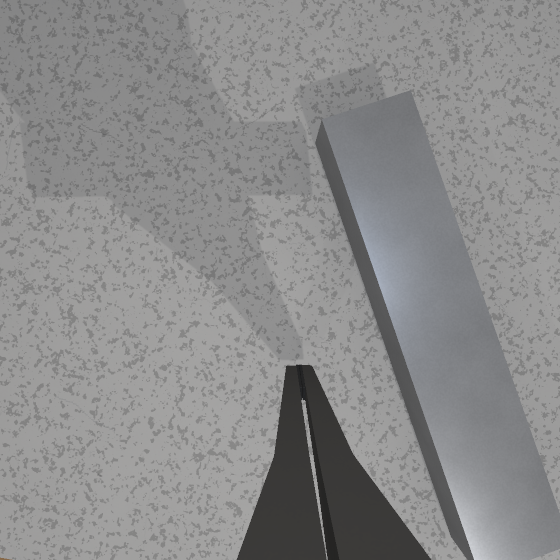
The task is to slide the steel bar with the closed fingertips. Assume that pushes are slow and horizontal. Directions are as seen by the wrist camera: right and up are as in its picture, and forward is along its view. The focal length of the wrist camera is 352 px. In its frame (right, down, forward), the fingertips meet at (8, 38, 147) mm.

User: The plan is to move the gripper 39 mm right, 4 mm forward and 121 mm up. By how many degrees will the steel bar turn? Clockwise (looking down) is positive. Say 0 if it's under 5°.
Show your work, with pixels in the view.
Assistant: The push goes from (298, 370) to (389, 86).
In the view, it goes mostly up.
The center of mass is at (432, 326). Projected to the push's height, it's at (426, 325).
The push's line passes left of the center of mass.
Pushing up, left of the center of mass, turns it clockwise.
Answer: 17

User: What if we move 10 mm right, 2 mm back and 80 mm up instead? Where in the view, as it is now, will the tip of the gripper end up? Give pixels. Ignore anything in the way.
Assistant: (322, 178)

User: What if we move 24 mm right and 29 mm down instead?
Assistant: (354, 439)

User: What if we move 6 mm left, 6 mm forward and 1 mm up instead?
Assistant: (283, 365)

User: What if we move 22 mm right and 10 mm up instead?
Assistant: (350, 346)
